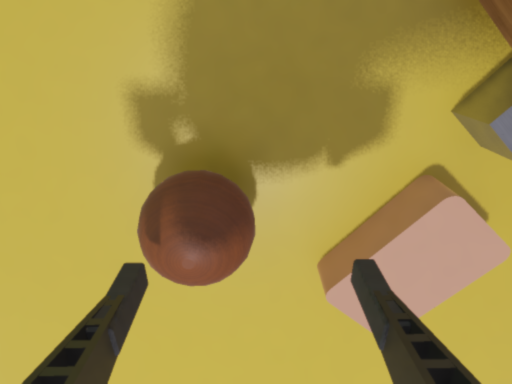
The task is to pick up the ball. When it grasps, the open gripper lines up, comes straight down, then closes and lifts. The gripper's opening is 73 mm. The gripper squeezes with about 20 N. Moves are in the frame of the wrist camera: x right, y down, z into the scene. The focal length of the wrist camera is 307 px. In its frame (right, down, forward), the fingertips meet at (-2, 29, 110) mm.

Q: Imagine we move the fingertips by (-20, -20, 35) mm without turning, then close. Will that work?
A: Yes.
